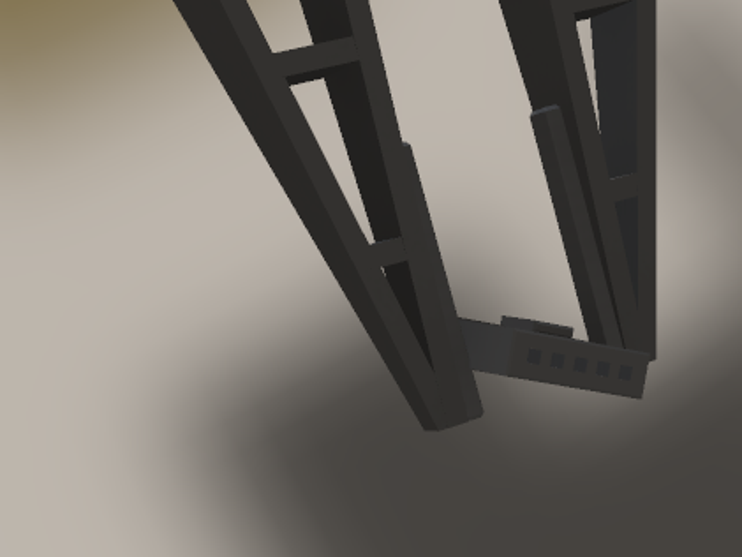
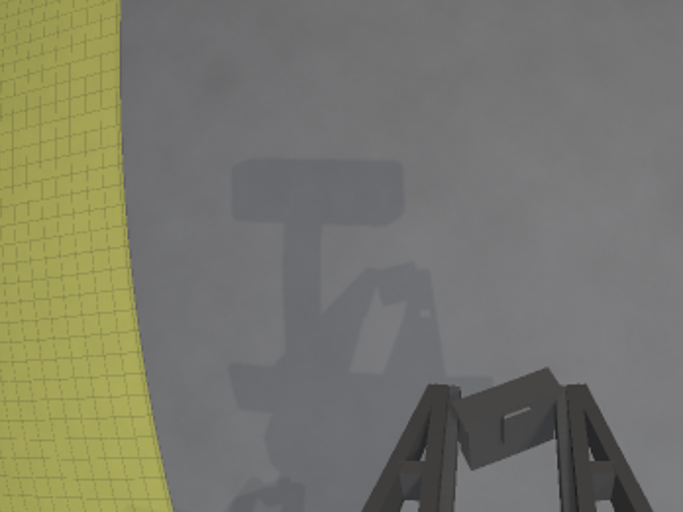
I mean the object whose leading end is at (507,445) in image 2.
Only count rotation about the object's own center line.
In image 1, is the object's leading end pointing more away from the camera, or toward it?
toward
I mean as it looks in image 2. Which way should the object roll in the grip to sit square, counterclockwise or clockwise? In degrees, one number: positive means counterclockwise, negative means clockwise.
-25
